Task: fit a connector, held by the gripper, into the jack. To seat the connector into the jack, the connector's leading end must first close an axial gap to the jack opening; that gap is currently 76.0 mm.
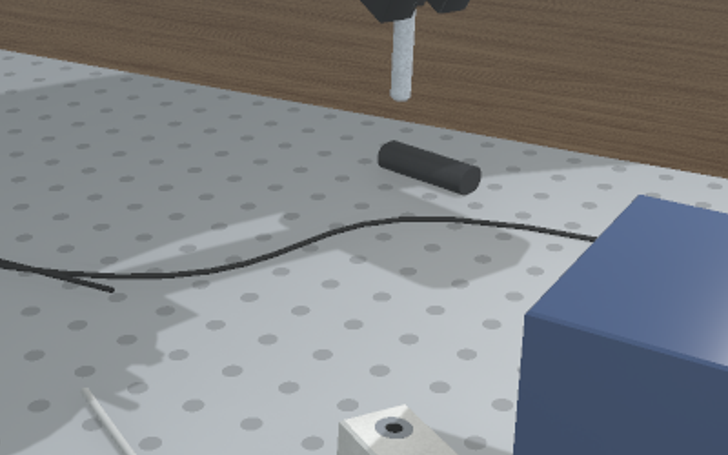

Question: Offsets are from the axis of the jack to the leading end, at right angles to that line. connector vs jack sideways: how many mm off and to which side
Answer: 5.4 mm, left
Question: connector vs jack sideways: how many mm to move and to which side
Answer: 5.4 mm, right
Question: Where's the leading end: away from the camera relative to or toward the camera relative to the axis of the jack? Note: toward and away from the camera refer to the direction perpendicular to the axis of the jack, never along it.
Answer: Away
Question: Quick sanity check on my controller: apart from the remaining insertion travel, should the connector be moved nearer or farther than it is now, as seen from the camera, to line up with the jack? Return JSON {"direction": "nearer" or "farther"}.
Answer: {"direction": "nearer"}
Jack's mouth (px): (394, 427)
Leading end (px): (400, 99)
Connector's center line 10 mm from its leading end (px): (403, 46)
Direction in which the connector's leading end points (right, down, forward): [-0.06, 0.82, 0.57]
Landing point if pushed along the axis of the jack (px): (372, 416)
